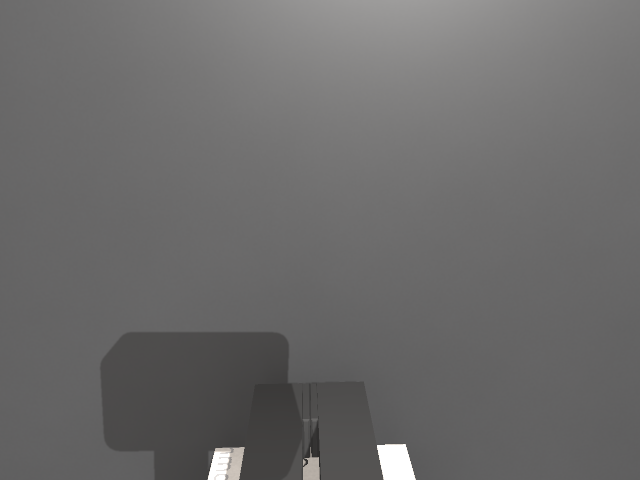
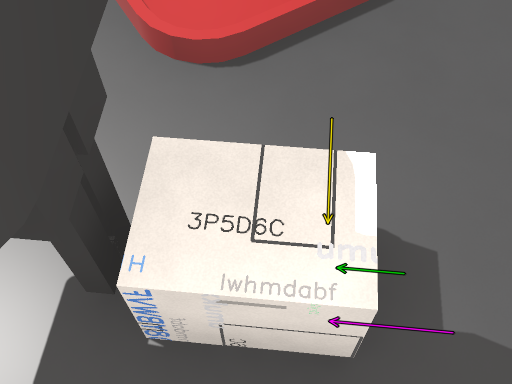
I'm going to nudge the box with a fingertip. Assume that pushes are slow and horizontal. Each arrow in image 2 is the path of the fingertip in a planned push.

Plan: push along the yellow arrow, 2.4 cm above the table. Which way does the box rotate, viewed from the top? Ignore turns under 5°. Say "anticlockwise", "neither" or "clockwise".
clockwise

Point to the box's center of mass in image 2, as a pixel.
(255, 250)
